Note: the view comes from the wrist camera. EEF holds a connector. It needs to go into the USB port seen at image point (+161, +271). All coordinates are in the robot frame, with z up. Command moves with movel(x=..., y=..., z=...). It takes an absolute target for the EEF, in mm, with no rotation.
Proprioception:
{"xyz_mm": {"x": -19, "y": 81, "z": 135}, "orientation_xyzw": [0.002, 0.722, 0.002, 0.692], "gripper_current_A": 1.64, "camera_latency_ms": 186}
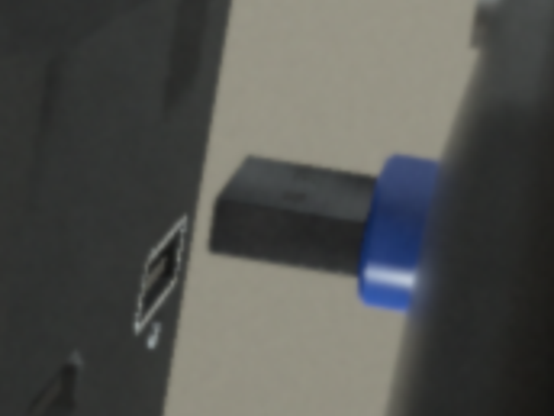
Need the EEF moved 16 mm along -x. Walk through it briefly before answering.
Now at {"x": -19, "y": 81, "z": 135}
Move by {"x": -16, "y": 0, "z": 0}
x: -19 - 16 = -35
y: 81 + 0 = 81
z: 135 + 0 = 135
Answer: movel(x=-35, y=81, z=135)
